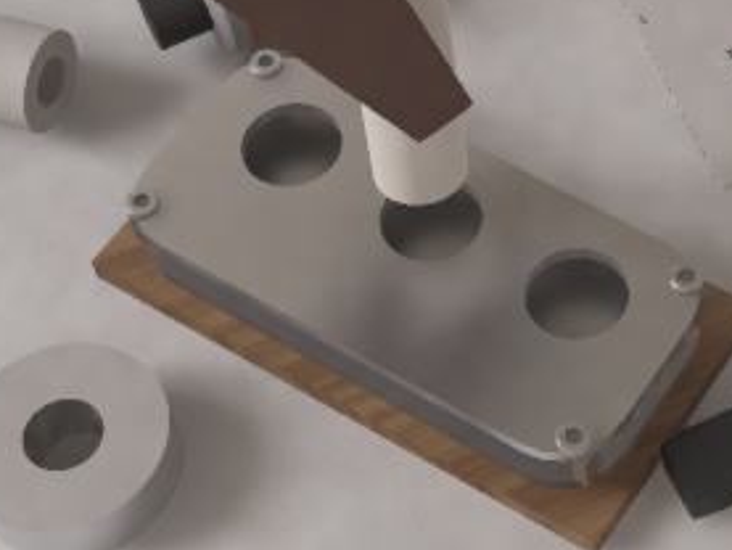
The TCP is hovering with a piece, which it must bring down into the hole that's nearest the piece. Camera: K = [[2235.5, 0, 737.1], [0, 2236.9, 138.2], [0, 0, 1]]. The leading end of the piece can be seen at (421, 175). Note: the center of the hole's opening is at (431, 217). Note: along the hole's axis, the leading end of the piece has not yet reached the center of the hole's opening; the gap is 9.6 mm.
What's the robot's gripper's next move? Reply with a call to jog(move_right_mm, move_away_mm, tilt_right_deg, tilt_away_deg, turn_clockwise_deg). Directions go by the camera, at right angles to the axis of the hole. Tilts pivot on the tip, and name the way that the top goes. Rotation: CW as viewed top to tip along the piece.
jog(0.2, -3.5, -2, -7, 0)
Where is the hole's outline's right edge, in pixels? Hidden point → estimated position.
(482, 206)
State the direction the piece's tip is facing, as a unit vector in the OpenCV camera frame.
[-0.01, 0.67, 0.75]
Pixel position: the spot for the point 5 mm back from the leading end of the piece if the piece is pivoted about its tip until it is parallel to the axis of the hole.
(418, 161)
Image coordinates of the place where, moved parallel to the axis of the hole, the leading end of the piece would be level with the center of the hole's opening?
(427, 202)
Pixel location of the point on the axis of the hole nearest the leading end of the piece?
(425, 190)
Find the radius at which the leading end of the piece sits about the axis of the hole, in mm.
3.5 mm
